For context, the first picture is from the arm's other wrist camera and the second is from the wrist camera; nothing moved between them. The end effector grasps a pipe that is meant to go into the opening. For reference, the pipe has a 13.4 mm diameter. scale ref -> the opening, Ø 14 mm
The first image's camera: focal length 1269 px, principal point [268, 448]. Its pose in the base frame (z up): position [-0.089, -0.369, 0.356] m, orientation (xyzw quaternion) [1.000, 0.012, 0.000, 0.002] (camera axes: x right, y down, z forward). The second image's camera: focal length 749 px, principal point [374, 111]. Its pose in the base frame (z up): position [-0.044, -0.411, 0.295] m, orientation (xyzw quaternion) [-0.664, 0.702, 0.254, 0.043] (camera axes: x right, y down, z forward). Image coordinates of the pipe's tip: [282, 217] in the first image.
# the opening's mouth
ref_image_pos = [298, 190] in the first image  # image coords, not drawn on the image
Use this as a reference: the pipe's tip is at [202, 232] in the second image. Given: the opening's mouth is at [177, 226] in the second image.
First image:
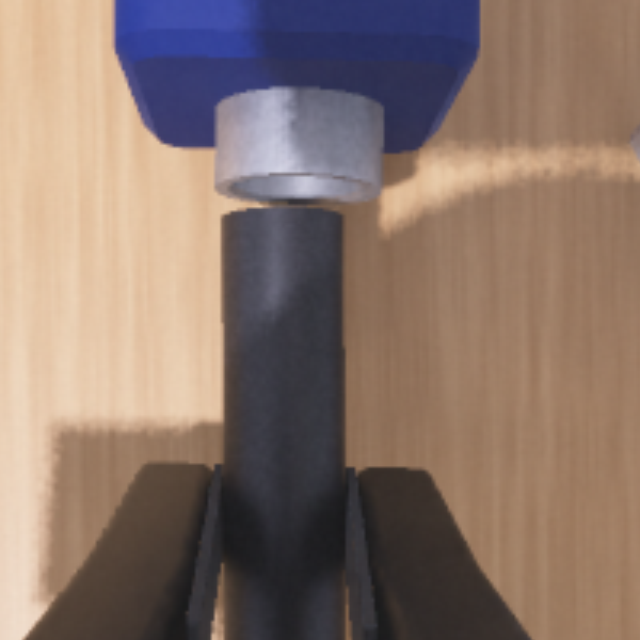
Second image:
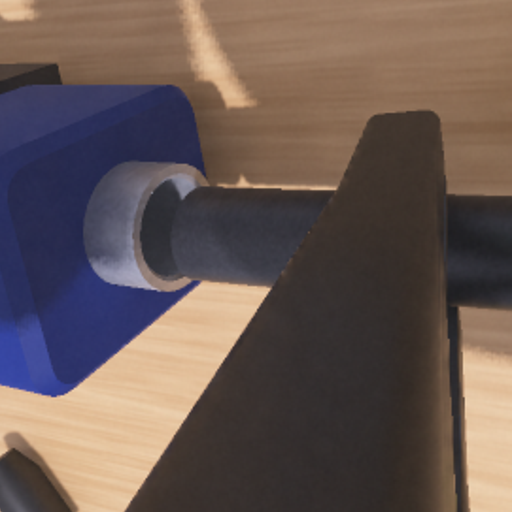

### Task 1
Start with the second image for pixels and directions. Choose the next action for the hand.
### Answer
Shift the pipe 0.5 mm toward the top of the picture and 2.4 mm to the near side. Then guide it straight in.
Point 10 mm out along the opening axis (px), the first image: [296, 283]
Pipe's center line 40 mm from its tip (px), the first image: [284, 584]
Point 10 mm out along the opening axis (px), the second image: [236, 232]
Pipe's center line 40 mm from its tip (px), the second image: [470, 250]
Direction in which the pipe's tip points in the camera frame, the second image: [-0.91, 0.02, 0.42]
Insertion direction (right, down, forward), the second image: [-0.91, -0.01, 0.41]
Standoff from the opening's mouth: 2.6 mm
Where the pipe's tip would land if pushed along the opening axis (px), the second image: [187, 231]
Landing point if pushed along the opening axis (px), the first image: [283, 194]
